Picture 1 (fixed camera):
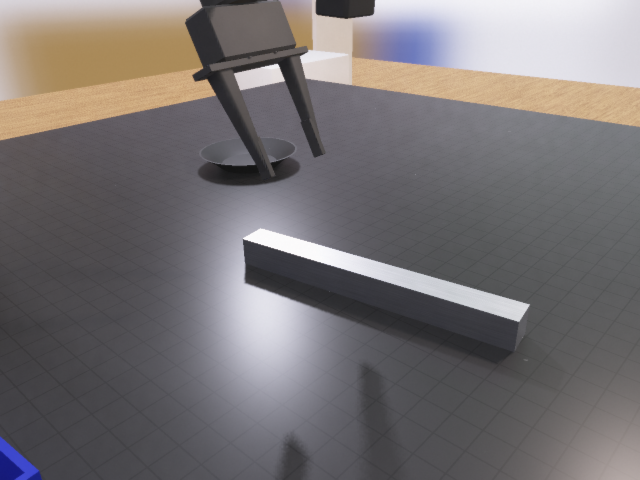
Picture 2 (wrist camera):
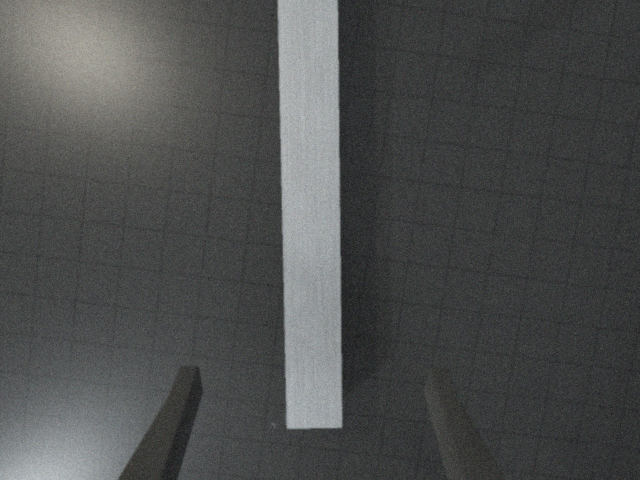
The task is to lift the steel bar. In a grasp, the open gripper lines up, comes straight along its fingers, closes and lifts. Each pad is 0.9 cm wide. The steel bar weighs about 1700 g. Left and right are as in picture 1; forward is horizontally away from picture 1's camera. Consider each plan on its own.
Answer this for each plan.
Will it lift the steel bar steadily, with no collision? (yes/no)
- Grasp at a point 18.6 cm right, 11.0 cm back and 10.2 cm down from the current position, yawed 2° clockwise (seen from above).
no
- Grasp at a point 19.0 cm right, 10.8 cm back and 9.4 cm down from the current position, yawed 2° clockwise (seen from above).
no
